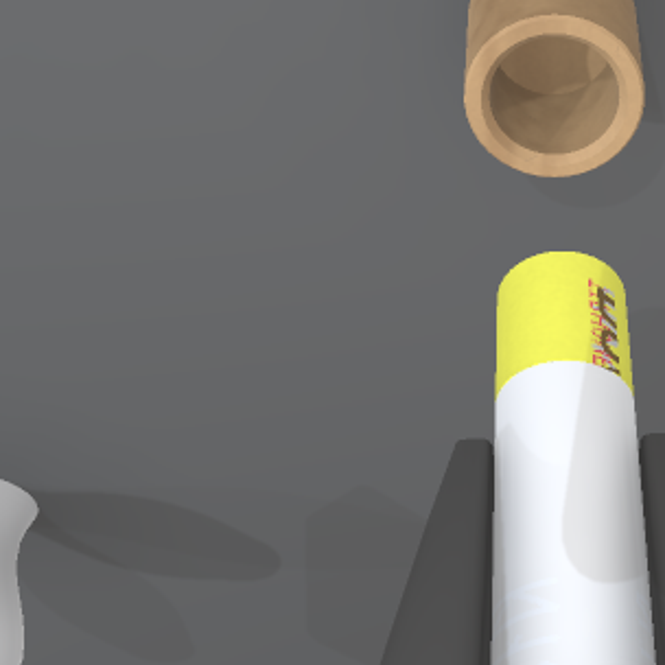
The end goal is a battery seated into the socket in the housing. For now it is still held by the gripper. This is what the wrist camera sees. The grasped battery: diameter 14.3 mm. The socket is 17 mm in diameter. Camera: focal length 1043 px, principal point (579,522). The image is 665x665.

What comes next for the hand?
It's lined up and straight, so push it straight in.
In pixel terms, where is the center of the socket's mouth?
(554,103)
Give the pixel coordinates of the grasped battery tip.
(561,298)
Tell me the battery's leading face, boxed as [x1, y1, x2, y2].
[497, 249, 624, 343]
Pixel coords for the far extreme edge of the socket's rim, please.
(556,159)
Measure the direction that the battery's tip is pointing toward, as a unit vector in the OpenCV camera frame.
[-0.03, -0.82, 0.57]
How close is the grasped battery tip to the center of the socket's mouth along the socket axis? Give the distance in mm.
35.2 mm
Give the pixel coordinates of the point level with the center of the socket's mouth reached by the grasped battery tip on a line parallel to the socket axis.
(555,109)
